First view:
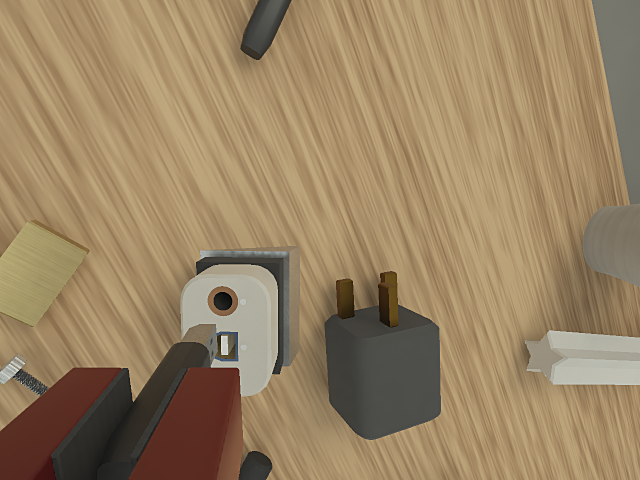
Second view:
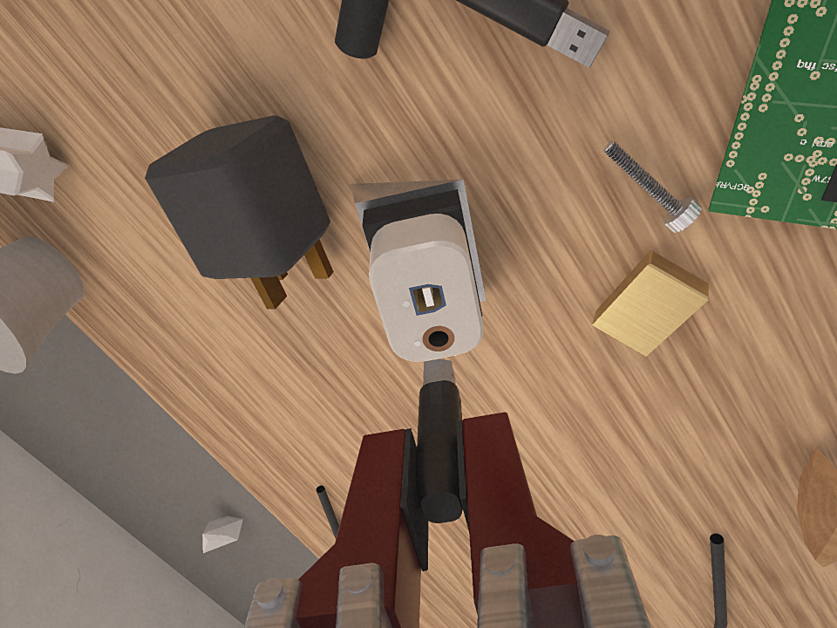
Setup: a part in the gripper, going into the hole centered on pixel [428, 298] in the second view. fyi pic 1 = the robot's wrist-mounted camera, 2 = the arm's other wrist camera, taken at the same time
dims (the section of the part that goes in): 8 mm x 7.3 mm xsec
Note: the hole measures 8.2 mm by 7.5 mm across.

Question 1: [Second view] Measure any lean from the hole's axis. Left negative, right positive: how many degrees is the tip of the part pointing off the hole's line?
3°
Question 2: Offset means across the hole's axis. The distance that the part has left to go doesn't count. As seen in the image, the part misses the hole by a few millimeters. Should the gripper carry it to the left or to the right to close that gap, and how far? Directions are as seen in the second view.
To the left, 2 mm
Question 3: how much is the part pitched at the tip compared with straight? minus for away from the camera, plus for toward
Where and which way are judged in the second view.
-7°
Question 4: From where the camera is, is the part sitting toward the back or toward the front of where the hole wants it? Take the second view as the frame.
back
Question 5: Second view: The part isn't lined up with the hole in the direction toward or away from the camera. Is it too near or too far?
Too far
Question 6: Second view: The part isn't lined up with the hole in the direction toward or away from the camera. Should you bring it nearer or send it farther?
Nearer
